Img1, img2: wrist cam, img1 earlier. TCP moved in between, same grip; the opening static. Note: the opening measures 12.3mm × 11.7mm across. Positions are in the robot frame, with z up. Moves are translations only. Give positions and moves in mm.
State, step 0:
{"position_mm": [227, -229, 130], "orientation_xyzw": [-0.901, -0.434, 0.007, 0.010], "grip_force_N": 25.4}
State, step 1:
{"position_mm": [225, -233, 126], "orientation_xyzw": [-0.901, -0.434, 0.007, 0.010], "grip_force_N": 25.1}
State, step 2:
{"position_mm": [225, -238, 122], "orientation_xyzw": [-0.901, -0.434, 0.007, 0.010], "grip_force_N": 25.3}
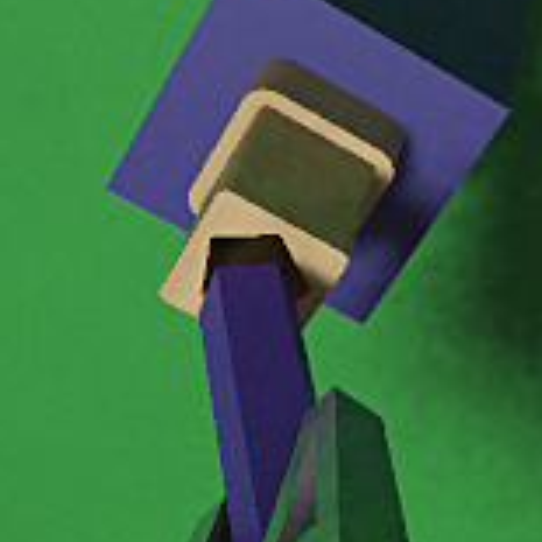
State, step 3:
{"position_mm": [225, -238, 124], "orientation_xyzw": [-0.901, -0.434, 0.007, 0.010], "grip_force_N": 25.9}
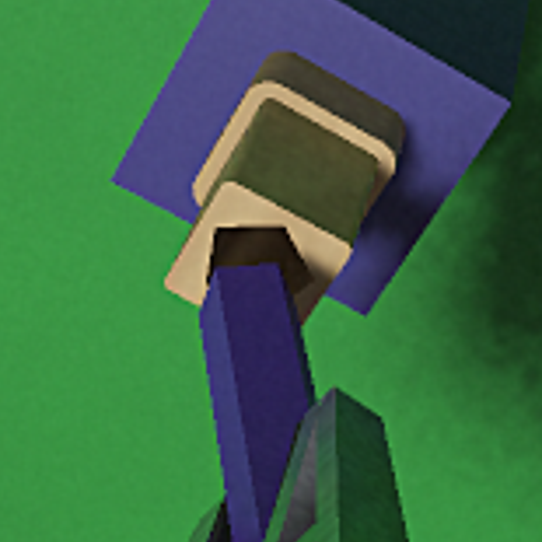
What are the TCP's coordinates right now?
[225, -238, 124]
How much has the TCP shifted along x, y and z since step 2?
[0, 0, 2]
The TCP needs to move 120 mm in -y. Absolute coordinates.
[225, -358, 124]
